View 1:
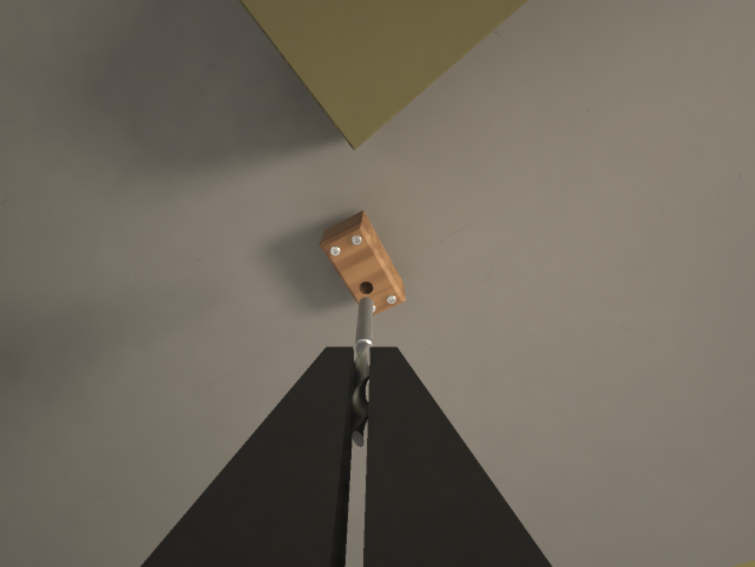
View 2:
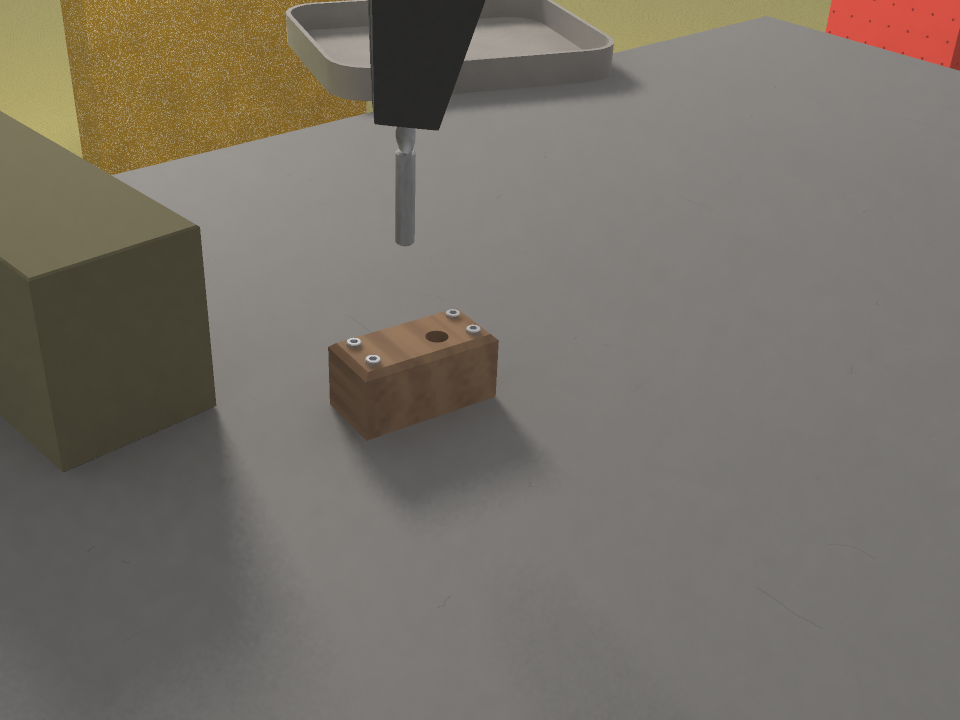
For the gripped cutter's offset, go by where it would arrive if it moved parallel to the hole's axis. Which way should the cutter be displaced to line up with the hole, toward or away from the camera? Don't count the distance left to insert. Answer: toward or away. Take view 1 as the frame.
away
